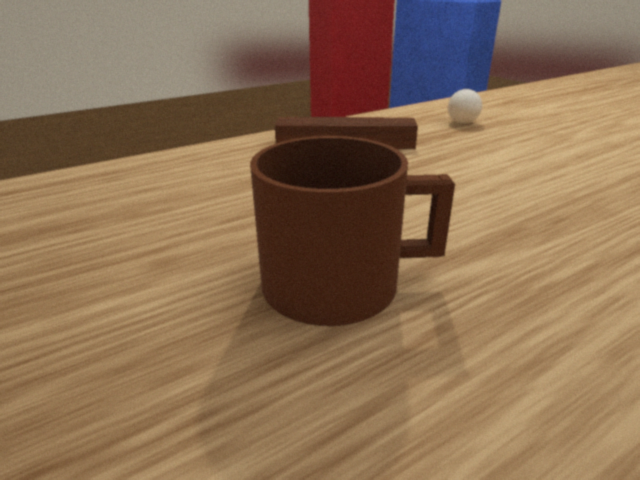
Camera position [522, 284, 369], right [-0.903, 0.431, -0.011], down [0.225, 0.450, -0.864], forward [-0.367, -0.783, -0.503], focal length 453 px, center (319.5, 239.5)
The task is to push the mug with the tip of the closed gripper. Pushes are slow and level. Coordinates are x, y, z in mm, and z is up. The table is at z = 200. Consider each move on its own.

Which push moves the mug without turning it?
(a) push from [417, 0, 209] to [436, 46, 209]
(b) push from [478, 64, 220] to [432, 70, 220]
(b)
